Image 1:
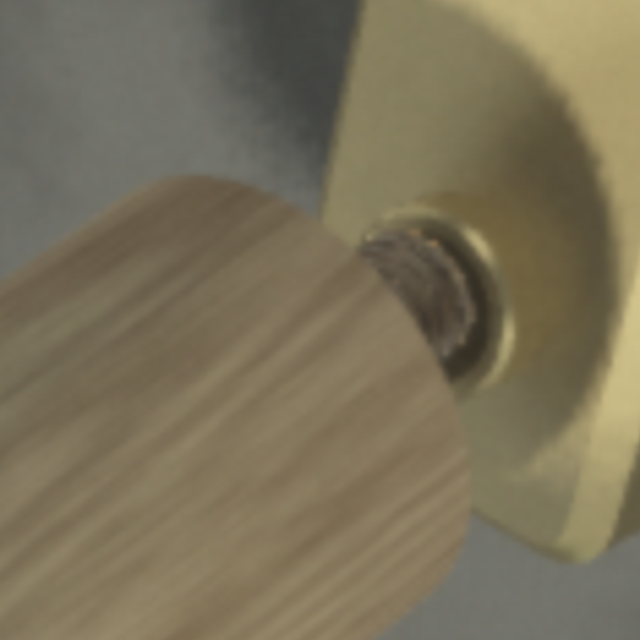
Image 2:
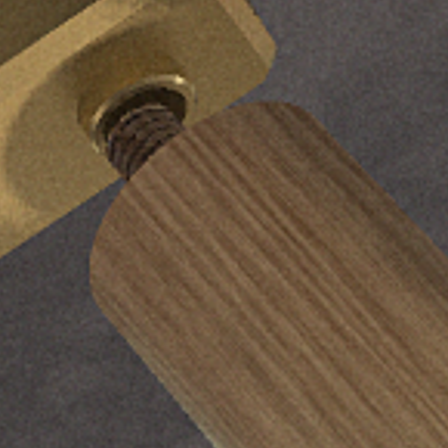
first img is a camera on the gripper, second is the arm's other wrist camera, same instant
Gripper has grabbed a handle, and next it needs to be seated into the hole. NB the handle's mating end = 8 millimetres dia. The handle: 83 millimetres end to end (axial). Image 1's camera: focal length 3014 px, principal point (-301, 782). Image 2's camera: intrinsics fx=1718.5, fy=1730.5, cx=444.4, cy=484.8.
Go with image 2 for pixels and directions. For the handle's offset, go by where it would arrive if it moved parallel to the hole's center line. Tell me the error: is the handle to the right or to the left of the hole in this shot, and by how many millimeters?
To the left, 1.3 millimeters
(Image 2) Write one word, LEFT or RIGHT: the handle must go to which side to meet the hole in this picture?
RIGHT
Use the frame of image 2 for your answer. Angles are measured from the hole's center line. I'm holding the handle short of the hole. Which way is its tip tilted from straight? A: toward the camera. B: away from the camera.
B
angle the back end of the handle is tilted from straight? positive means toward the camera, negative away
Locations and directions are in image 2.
+4°
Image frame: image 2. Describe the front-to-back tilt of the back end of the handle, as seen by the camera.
Leaning toward the camera
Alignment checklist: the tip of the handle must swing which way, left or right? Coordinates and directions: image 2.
right
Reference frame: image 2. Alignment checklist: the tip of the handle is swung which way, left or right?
left
